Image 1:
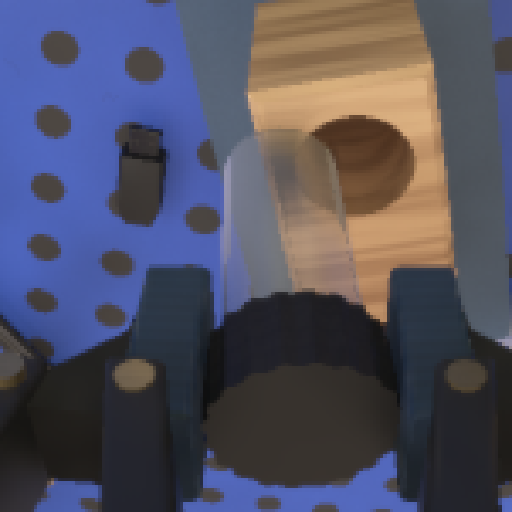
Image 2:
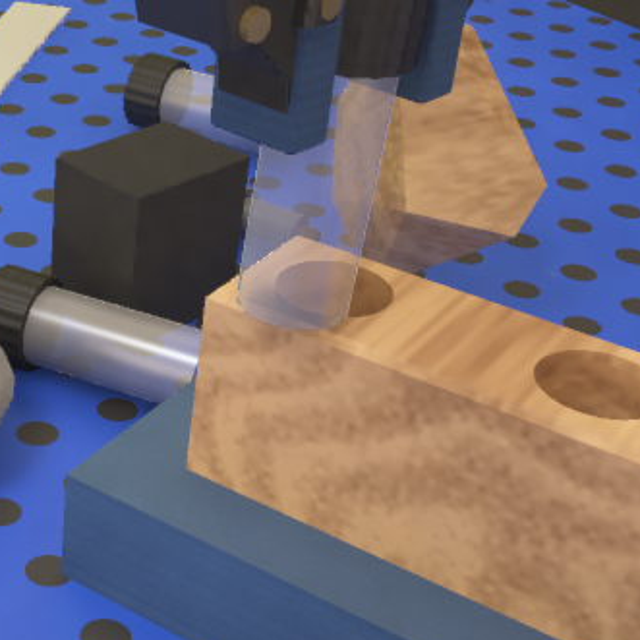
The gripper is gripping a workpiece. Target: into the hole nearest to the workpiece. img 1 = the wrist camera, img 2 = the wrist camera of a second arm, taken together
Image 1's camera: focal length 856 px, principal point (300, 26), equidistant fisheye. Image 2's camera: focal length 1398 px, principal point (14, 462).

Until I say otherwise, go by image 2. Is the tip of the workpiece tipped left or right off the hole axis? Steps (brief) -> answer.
Tip at (290, 308)
50 mm back along its center line: (347, 11)
If it were straight, that would be at (336, 15)
The difference has a component of 10.0 px right
At about 6.78 px/mm, that's 10.0 / 6.78 = 1.5 mm
Its back end leans asin(1.5 / 50) = 2° that way, so its tip points left
Answer: Left

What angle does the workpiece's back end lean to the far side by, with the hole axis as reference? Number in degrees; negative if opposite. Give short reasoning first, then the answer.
If it were straight, the workpiece would be seen about 61° from end-on
It's seen about 65° from end-on
Its back end leans 65 - 61 = 4° to the far side, so its tip points to the near side
Answer: 4

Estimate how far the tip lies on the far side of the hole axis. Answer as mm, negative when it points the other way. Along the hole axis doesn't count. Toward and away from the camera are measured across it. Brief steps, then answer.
Image 2: tip at (290, 308), hole at (334, 288)
Image 1: tip at (280, 173), hole at (355, 167)
Let g be the gap along the axis, d the offset away from image 2's camera, and s the offset to the right in image 2
s ≈ -6.7 mm
In image 2 it looks -4.4 mm out along the axis: 0.88 g + 0.47 d + 0.01 s = -4.4
In image 1 it looks -12.7 mm across the axis (right is positive): 0.88 d + 0.47 s = -12.7
Solving: g = 0.9 mm, d = -10.9 mm
Answer: -10.9

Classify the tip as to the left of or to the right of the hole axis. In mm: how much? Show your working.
Tip at (290, 308), hole at (334, 288)
Gap along the axis ≈ 0.7 mm
Pushed straight in, it lands at (290, 312)
Its miss has a component of 39.7 px left
Scale that way ≈ 5.88 px/mm
Offset = 39.7 / 5.88 = 6.8 mm
Answer: Left, 6.8 mm

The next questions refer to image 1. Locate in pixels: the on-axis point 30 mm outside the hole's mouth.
(366, 284)

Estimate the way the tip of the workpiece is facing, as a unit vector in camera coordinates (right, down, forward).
[-0.07, -0.40, 0.91]

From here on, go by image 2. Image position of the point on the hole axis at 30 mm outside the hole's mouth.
(362, 125)

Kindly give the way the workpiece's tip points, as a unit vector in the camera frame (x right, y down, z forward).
[-0.06, 0.84, 0.54]

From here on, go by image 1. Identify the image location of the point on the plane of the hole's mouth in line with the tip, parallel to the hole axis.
(280, 170)
